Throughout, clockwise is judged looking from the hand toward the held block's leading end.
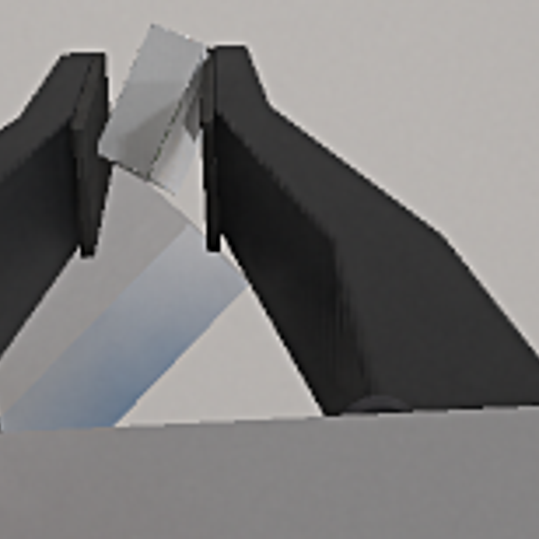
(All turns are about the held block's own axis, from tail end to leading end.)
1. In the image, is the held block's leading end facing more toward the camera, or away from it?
Away

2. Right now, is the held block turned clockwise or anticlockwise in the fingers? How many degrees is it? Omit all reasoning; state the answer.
Clockwise, 26.2°

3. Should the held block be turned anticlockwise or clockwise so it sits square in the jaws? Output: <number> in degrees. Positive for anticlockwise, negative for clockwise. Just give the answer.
26.2
